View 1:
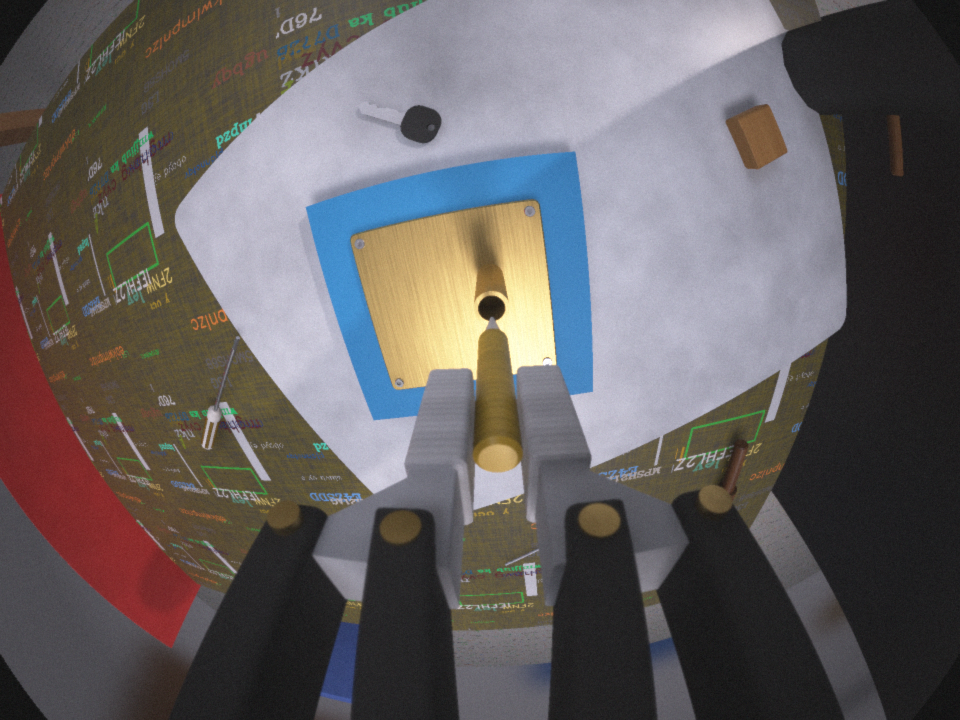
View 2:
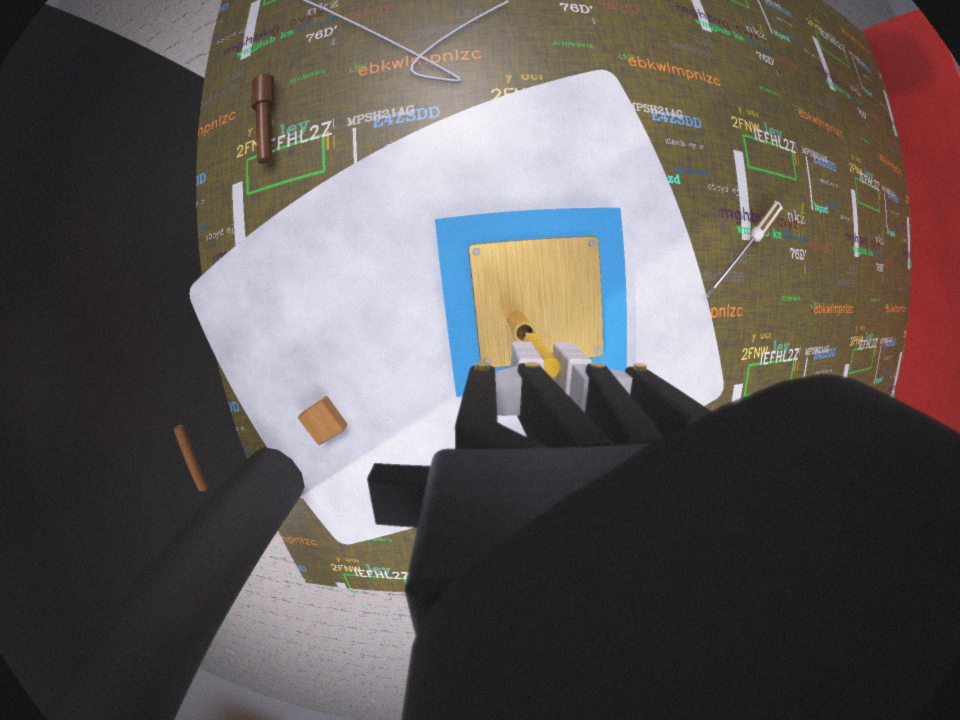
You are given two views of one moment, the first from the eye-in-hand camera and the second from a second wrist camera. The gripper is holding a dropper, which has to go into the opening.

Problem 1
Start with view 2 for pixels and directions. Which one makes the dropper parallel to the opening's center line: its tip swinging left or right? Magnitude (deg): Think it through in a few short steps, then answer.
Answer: Tip at (526,333)
50 mm back along its center line: (542,357)
If it were straight, that would be at (542,357)
The difference has a component of 0.1 px left
At about 2.35 px/mm, that's 0.1 / 2.35 = 0.0 mm
Its tail end leans asin(0.0 / 50) = 0° that way
Answer: 0°
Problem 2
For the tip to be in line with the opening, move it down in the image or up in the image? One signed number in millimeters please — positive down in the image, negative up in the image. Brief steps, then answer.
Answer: Tip at (526,333), opening at (524,332)
Gap along the axis ≈ 7.7 mm
Pushed straight in, it lands at (524,331)
Its miss has a component of 1.9 px up in the image
Scale that way ≈ 1.7 px/mm
Offset = 1.9 / 1.7 = 1.1 mm
Answer: +1.1
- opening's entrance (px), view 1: (491,308)
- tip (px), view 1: (492,318)
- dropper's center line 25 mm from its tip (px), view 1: (493,351)
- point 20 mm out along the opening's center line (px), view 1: (492,329)
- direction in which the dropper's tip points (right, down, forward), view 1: [0.02, -0.46, 0.89]
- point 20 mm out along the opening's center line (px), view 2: (529,340)
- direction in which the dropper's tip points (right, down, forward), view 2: [0.00, -0.27, 0.96]
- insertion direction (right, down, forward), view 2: [0.00, -0.27, 0.96]
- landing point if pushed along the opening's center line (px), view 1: (491,311)
